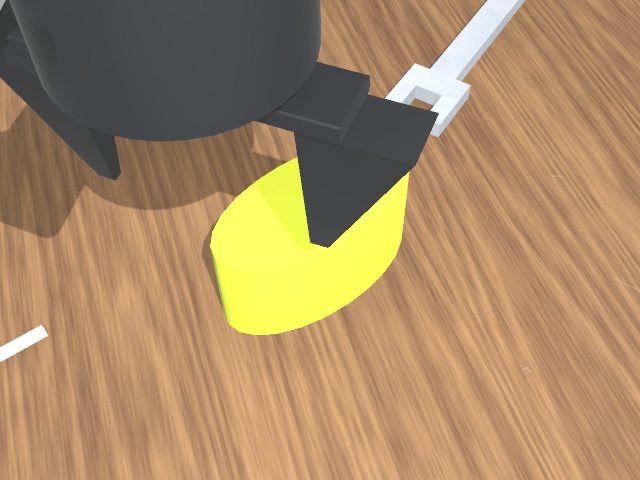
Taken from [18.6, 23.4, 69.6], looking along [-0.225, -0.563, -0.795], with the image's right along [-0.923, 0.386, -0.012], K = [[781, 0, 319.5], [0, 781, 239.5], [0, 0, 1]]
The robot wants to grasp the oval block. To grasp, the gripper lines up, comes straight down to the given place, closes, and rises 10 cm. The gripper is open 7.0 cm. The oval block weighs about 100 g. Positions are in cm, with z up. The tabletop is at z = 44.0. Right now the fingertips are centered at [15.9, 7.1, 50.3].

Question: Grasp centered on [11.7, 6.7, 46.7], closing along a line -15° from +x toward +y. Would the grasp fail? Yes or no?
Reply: Yes

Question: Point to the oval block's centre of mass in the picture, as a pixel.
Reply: [314, 236]
